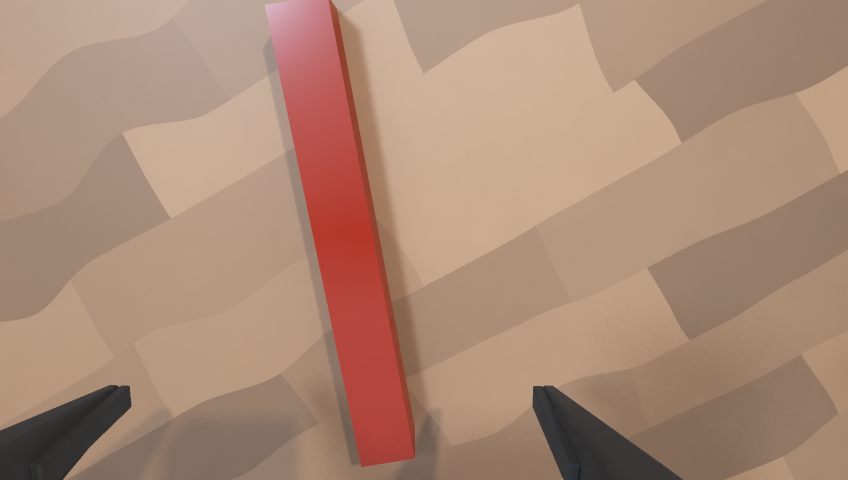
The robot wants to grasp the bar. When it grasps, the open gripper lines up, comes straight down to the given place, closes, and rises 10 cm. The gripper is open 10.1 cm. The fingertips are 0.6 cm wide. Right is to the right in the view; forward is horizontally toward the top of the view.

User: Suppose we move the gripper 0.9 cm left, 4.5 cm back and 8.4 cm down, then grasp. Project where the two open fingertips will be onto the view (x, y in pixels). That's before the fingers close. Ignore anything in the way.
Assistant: (221, 403) and (466, 403)

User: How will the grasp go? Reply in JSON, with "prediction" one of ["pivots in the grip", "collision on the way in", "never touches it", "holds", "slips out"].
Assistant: {"prediction": "holds"}
